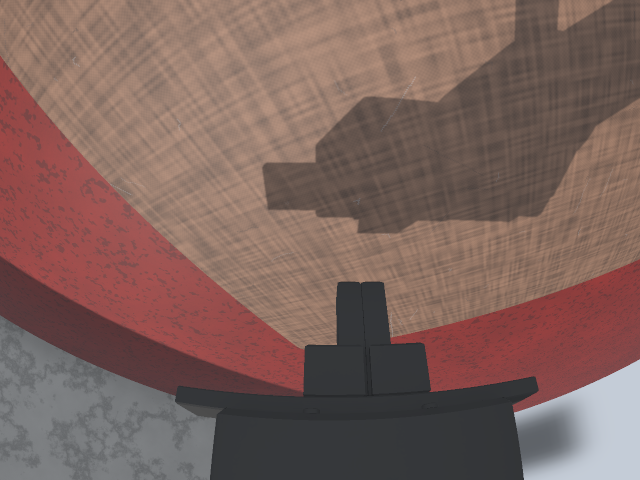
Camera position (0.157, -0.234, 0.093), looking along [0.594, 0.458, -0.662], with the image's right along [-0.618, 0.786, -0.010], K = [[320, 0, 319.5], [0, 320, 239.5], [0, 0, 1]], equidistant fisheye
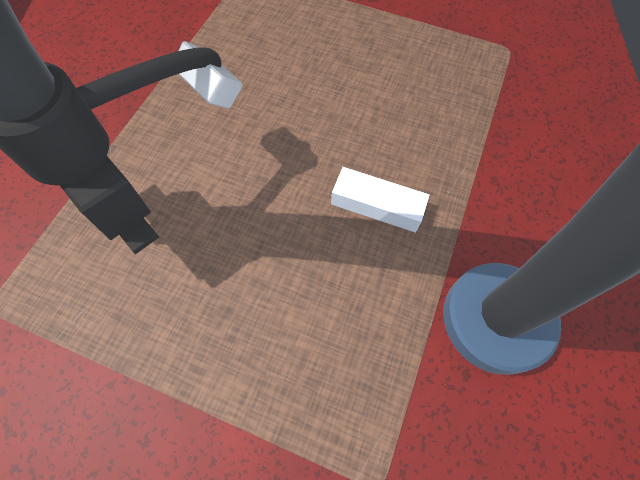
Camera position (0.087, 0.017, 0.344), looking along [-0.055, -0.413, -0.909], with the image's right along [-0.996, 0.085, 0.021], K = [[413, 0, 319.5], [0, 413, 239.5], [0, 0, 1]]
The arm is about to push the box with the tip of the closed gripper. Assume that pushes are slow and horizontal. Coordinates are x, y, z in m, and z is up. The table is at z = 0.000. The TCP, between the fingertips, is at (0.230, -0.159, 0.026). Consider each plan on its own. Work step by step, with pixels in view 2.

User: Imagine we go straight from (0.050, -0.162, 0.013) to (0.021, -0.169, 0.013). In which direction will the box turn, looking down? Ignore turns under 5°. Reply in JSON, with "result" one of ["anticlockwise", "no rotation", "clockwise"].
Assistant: Center of mass: (379, 199)
Path: (335, 211) to (366, 201)
The line of the push goes through the center of mass.
The fingertip meets that side 50° from head-on, so it slides along it, and the force ends up left of the center of mass.
That turns it clockwise.
Answer: {"result": "clockwise"}

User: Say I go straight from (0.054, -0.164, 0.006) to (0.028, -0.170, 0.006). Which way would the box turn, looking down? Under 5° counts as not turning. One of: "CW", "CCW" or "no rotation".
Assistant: Center of mass: (379, 199)
Path: (330, 213) to (357, 205)
Looking along the push, its line passes 0.002 m left of the center of mass.
The fingertip meets that side 52° from head-on, so it slides along it, and the force ends up left of the center of mass.
That turns it clockwise.
Answer: CW

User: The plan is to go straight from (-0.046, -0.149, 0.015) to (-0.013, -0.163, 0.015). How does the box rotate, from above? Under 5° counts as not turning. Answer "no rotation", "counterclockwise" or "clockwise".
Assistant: Center of mass: (379, 199)
Path: (442, 215) to (403, 204)
The line of the push goes through the center of mass.
That leaves almost no lever to turn it.
Answer: no rotation
